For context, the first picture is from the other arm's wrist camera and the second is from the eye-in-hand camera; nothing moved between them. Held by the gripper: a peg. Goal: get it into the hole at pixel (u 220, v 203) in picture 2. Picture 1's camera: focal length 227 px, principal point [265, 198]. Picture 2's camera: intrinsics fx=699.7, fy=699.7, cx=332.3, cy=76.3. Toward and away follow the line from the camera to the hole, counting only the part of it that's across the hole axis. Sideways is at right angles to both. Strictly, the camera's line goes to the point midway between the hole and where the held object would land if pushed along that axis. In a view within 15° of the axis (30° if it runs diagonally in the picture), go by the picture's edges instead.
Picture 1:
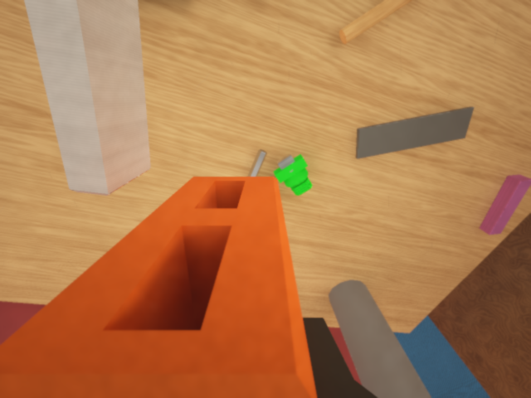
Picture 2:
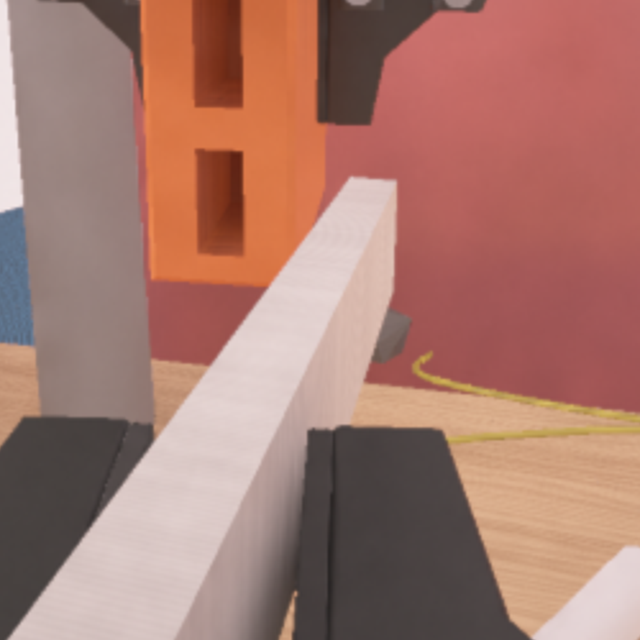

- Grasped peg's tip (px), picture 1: [116, 180]
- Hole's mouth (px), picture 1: [224, 192]
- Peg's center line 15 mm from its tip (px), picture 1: [104, 92]
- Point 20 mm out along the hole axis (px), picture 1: [215, 65]
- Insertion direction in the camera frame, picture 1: [0.00, 0.94, 0.35]
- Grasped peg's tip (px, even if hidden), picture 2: [372, 232]
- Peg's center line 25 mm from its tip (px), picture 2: [328, 323]
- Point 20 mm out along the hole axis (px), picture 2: [172, 274]
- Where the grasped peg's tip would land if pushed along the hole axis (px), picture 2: [373, 227]
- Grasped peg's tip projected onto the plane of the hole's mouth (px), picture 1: [118, 188]
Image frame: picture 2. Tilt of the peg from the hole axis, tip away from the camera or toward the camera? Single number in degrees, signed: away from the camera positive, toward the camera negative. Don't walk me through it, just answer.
1
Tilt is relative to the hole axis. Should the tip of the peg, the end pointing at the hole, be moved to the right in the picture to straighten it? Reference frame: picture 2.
No
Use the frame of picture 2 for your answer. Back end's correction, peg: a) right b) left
a
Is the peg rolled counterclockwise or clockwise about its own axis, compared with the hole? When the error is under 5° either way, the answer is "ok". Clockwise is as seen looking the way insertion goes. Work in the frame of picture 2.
ok
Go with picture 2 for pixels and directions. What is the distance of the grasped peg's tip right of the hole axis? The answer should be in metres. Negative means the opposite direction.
0.0199
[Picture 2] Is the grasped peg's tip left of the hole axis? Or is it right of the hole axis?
Right
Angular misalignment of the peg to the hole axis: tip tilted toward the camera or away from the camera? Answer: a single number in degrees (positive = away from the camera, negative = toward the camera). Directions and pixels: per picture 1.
6
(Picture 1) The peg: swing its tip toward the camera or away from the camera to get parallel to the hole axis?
Toward
